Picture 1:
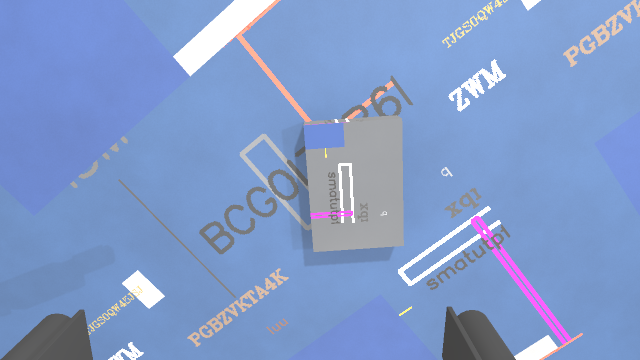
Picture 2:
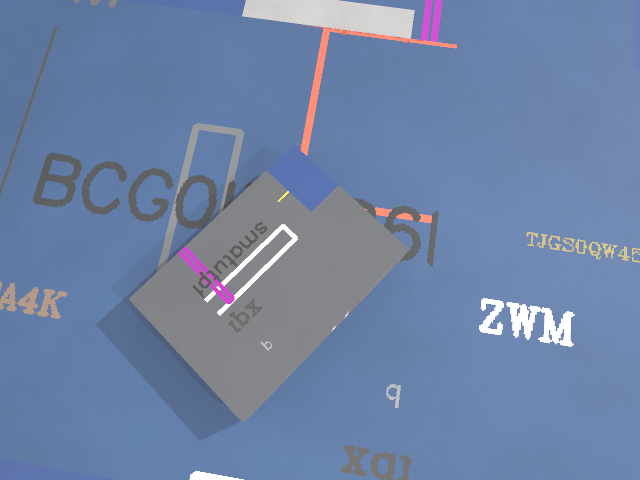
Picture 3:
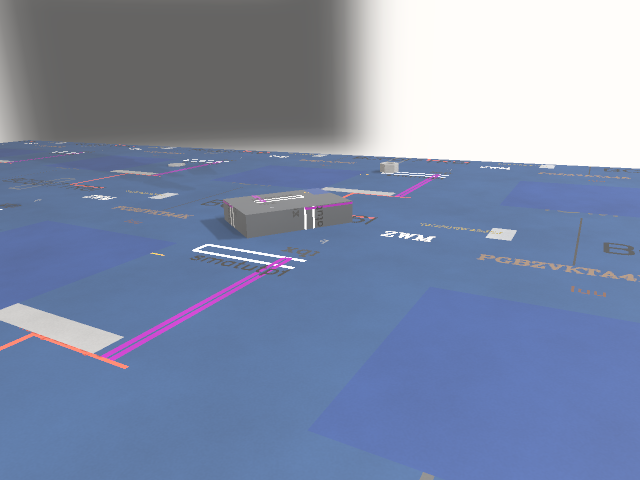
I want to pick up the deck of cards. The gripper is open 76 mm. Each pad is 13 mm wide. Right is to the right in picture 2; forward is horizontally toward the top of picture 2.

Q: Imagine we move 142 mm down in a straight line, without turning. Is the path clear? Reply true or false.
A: true
